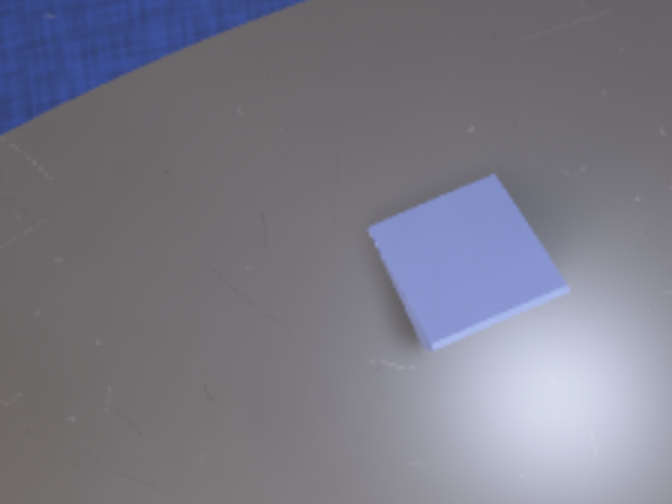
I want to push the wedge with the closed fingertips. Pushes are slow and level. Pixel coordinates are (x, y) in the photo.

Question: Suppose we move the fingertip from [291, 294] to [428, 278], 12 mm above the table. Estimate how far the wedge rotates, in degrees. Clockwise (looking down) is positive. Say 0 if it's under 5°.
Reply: 0
